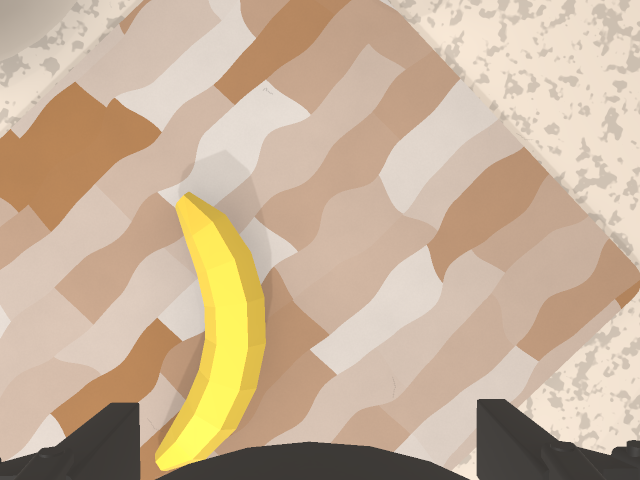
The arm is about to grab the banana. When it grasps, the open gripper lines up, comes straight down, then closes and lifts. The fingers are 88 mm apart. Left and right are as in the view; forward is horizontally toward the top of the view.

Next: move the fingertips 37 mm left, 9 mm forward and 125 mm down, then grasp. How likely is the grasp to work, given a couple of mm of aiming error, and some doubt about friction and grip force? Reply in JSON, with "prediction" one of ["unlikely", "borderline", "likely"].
{"prediction": "borderline"}
